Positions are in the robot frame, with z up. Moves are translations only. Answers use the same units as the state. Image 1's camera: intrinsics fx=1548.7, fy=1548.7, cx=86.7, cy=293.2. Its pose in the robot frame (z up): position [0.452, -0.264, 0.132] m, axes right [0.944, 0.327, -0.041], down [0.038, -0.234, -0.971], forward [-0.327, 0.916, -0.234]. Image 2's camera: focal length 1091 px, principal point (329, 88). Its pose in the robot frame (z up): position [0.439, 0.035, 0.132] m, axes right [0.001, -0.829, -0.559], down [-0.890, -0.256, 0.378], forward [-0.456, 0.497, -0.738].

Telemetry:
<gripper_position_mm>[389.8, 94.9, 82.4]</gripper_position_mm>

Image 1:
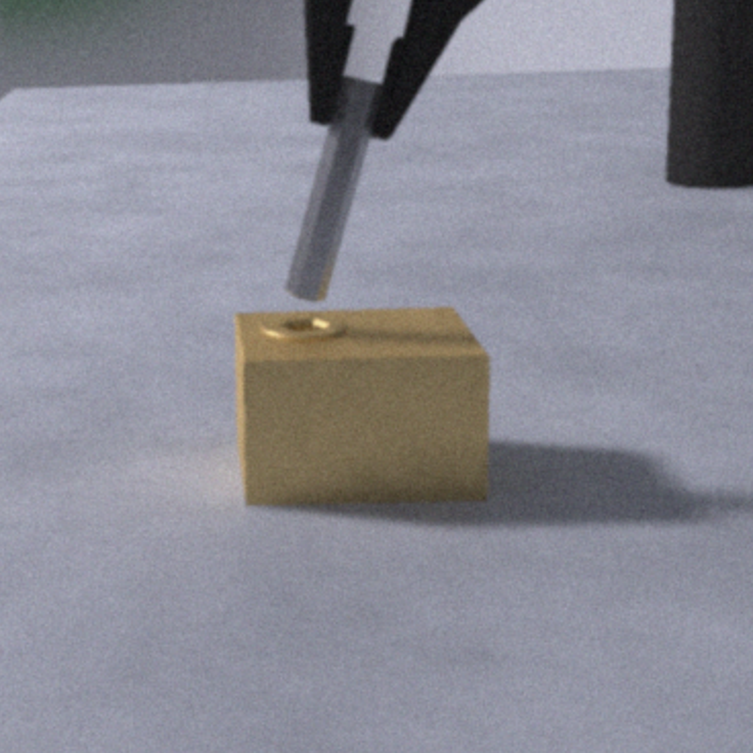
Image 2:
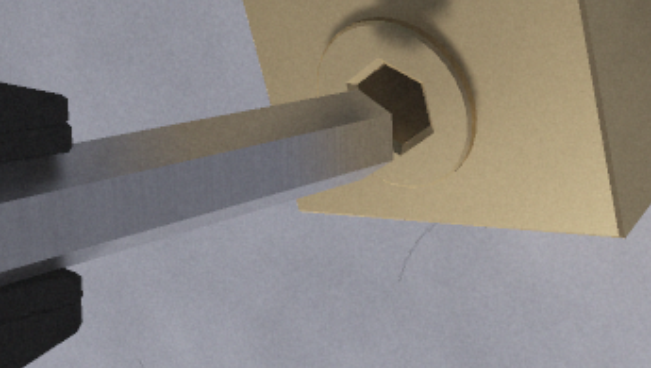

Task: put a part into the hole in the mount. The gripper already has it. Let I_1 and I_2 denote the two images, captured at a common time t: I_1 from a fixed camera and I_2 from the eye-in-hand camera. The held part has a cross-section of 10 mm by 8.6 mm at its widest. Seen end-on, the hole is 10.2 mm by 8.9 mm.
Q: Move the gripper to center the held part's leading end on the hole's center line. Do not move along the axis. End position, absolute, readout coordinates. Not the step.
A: [389.5, 96.0, 82.4]
